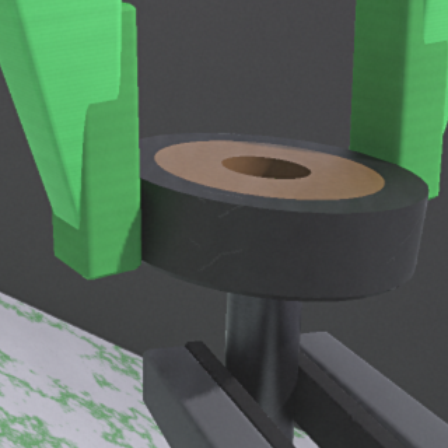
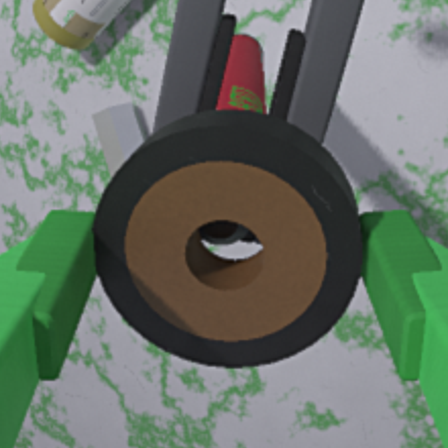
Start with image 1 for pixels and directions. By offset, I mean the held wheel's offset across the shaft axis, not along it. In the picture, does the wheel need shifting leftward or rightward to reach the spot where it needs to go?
It needs shifting rightward.

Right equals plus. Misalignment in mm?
-1.4 mm

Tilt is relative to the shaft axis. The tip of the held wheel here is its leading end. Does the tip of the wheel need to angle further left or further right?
Further right

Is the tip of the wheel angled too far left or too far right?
Too far left

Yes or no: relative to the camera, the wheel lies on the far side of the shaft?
No

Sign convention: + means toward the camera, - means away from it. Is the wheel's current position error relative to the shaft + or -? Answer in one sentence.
The error is +.

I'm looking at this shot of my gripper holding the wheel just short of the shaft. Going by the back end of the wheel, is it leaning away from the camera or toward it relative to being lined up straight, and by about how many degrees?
Away from the camera, 3°
